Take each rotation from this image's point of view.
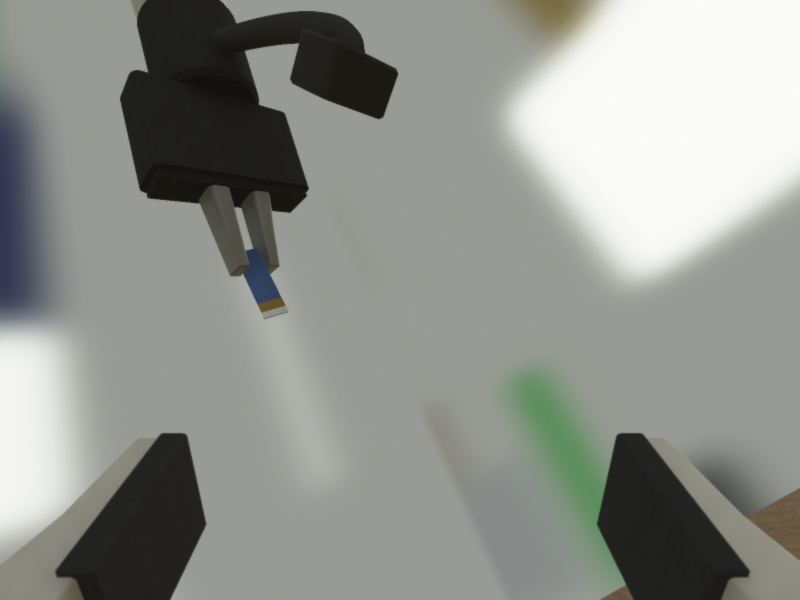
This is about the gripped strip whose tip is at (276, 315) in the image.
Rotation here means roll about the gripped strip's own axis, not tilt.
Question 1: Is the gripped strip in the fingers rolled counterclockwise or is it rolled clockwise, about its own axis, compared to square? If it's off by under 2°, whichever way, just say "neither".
Counterclockwise

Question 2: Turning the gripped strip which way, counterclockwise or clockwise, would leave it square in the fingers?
Clockwise
